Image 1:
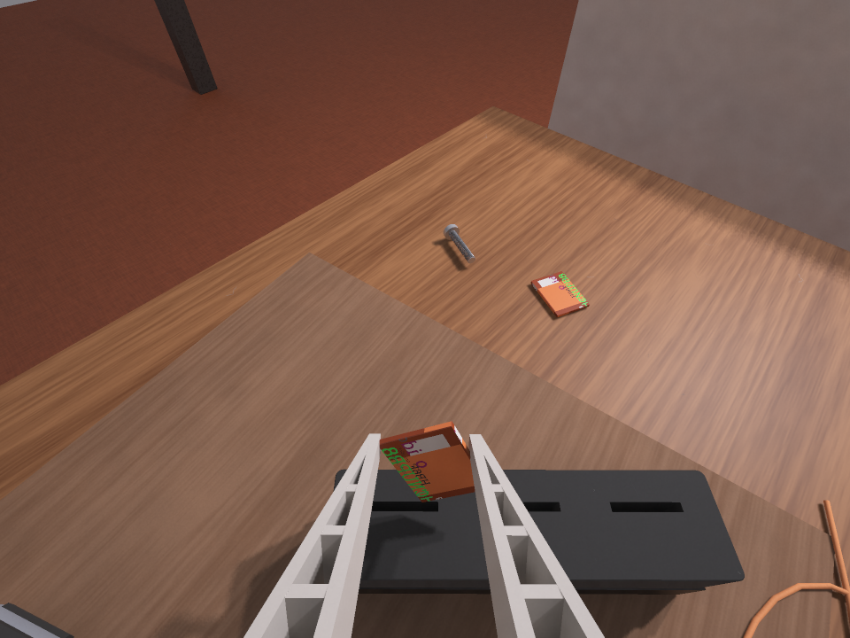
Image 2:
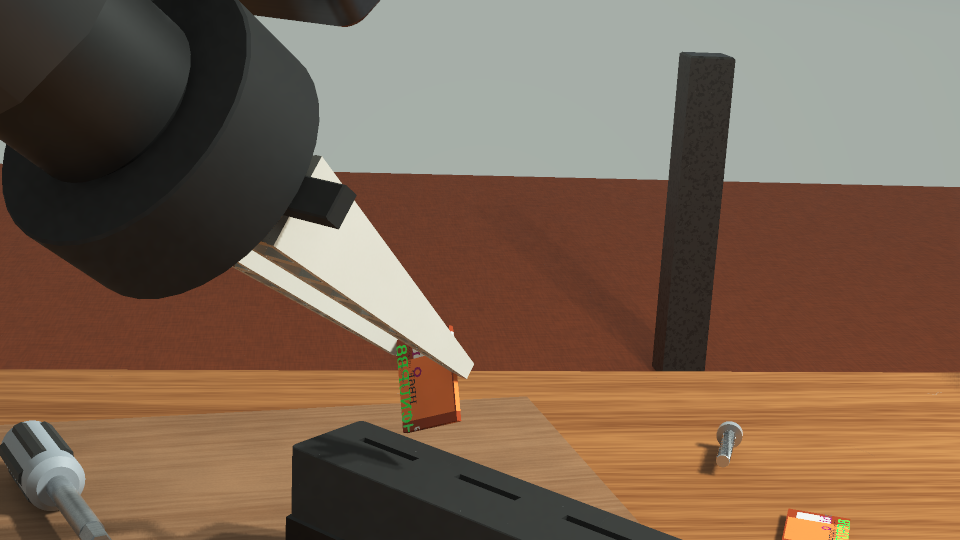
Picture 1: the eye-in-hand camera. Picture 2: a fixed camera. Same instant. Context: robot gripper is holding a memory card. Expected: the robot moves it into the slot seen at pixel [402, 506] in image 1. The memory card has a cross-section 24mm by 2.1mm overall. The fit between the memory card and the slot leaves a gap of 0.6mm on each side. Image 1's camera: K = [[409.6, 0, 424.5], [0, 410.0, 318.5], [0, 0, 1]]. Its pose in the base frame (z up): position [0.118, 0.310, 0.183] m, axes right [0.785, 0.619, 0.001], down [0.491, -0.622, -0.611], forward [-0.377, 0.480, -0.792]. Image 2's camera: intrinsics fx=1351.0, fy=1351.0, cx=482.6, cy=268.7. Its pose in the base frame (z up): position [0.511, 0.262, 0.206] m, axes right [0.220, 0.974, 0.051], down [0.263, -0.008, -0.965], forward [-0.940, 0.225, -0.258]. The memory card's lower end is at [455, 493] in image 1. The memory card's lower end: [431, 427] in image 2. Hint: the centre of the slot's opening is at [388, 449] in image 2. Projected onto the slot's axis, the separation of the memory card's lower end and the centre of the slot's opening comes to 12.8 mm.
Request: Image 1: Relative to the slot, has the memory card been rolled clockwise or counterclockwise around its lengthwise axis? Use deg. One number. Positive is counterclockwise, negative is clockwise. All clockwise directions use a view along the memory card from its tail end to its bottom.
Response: 0
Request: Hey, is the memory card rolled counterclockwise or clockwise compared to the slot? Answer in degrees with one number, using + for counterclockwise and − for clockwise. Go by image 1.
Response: 0
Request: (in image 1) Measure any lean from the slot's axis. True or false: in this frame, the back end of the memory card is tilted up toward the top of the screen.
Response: True
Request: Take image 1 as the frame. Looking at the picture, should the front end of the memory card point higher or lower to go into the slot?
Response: higher
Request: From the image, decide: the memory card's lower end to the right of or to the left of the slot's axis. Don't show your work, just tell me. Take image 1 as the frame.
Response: right
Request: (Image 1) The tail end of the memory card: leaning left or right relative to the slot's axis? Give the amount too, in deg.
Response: left, 25°
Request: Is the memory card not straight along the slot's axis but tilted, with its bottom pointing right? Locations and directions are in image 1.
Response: yes
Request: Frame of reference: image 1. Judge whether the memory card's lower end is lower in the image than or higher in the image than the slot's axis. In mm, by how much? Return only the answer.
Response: higher, 1.0 mm
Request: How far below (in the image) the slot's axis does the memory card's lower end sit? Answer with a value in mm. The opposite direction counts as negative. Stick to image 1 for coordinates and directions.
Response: -1.0
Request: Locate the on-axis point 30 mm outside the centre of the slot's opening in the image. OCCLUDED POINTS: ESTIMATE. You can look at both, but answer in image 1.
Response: [398, 481]
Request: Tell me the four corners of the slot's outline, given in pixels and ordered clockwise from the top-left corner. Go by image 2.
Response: [358, 440], [364, 437], [419, 458], [412, 461]
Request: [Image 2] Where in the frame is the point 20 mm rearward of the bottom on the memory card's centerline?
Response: [426, 367]
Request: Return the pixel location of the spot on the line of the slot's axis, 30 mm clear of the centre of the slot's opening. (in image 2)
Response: [391, 365]
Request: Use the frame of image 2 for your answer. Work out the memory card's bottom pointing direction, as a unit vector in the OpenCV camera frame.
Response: [0.09, 0.96, -0.26]
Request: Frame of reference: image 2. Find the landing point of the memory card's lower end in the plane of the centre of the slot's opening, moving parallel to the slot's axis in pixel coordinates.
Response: [430, 463]
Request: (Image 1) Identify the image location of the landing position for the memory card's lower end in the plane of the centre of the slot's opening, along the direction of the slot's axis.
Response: [453, 503]
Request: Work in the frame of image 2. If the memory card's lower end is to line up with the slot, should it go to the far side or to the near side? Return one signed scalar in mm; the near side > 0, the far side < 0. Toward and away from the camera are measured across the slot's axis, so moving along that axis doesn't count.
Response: -11.0
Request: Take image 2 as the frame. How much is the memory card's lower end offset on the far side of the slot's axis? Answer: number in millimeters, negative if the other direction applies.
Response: -11.0
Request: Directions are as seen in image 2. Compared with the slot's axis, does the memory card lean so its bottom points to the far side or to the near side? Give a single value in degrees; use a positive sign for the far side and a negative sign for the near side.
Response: -30
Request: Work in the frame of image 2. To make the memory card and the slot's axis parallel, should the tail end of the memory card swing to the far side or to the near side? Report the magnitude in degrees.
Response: near side, 30°
